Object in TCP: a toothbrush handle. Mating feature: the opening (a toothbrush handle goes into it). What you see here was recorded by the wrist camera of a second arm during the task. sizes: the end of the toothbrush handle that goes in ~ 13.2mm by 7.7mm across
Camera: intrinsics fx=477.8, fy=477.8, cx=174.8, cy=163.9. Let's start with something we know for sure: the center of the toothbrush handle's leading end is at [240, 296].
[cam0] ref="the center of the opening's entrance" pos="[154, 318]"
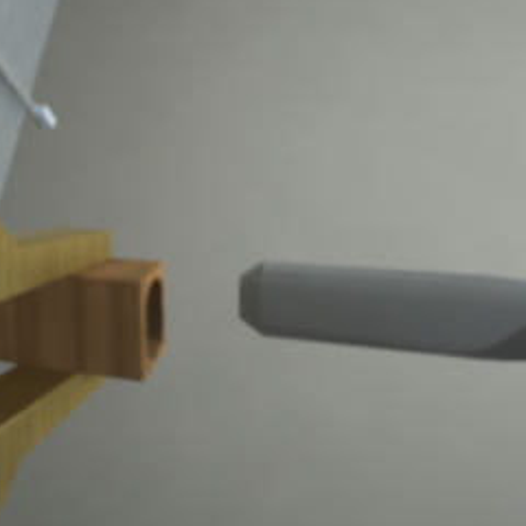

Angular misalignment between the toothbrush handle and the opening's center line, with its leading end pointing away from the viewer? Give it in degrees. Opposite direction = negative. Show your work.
If it were straight, the toothbrush handle would be seen about 82° from end-on
It's seen about 82° from end-on
Its tail end leans 82 - 82 = 0°
=> 0
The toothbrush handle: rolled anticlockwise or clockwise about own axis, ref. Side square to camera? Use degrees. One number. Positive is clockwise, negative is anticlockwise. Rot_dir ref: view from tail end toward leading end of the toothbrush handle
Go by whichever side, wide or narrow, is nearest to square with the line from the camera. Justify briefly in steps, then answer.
Across its leading end, its midline runs from [240, 274] to [241, 317]
Square to the camera, that would run from [241, 273] to [239, 319]
So it's rolled about 22° anticlockwise
=> -22
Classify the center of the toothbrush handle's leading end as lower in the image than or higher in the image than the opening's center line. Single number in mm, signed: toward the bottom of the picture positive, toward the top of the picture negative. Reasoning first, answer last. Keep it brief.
Leading end at [240, 296], opening at [154, 318]
Gap along the axis ≈ 16.2 mm
Pushed straight in, it lands at [154, 288]
Its miss has a component of 29.2 px toward the top of the picture
Scale that way ≈ 5.58 px/mm
Offset = 29.2 / 5.58 = 5.2 mm
=> -5.2
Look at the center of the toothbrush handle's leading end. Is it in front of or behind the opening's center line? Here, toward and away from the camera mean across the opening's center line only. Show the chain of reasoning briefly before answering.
Leading end at [240, 296], opening at [154, 318]
Gap along the axis ≈ 16.2 mm
Pushed straight in, it lands at [154, 288]
Its miss has a component of 3.7 px toward the viewer
Scale that way ≈ 1.64 px/mm
Offset = 3.7 / 1.64 = 2.3 mm
=> in front
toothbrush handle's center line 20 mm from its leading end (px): [361, 306]
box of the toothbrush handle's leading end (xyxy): [238, 274, 242, 318]
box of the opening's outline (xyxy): [145, 278, 162, 360]
